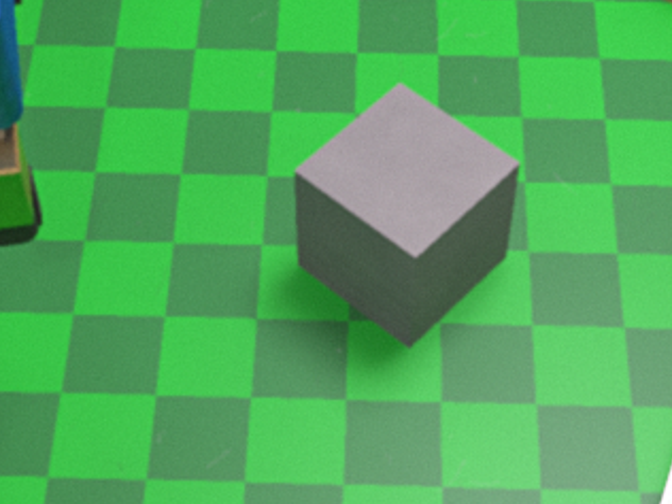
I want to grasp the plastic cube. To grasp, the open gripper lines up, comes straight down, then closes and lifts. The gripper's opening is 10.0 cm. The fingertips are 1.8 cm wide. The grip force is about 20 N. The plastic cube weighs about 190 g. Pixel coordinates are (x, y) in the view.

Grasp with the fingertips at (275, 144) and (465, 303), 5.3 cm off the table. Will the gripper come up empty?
No.
